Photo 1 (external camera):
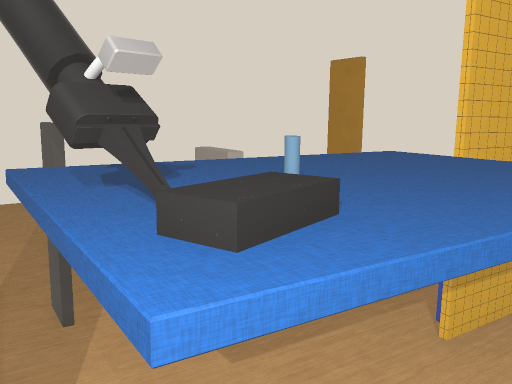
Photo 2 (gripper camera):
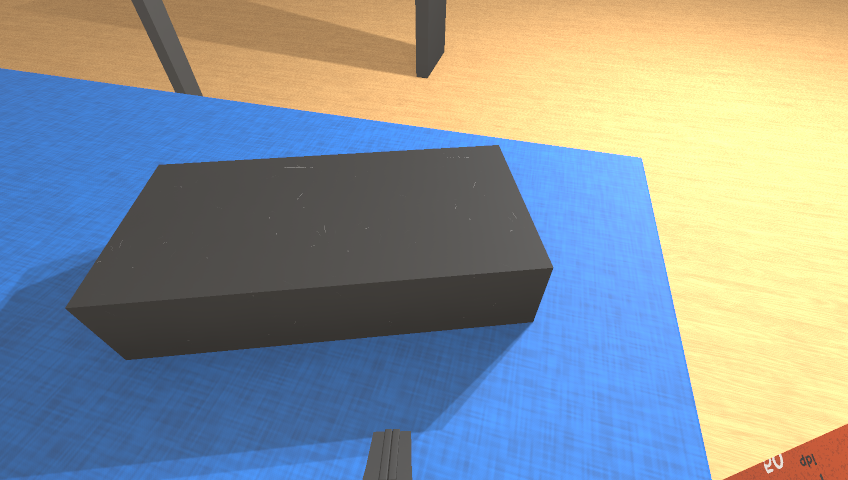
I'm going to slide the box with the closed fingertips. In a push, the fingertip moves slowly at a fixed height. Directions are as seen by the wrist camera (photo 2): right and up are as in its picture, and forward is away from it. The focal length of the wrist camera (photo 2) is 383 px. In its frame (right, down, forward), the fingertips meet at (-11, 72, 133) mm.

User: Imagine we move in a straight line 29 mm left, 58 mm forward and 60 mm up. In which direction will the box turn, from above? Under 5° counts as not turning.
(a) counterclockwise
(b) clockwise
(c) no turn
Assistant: c

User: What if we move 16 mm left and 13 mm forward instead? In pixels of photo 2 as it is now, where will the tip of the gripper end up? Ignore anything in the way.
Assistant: (352, 426)

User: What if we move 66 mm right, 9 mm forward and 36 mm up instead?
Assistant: (572, 334)
